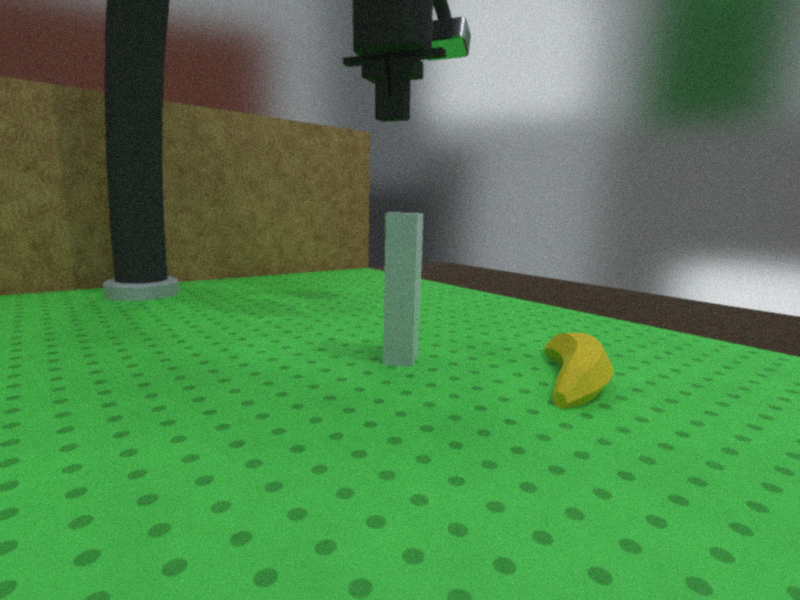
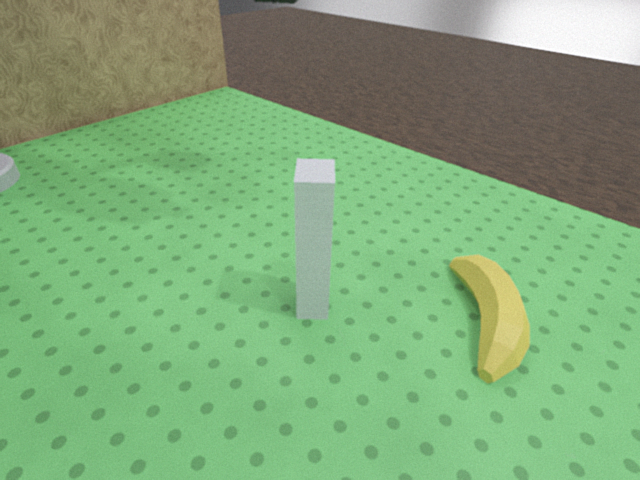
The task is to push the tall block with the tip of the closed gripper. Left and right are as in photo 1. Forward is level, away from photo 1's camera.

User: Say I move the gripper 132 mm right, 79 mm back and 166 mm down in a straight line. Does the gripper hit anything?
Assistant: No.
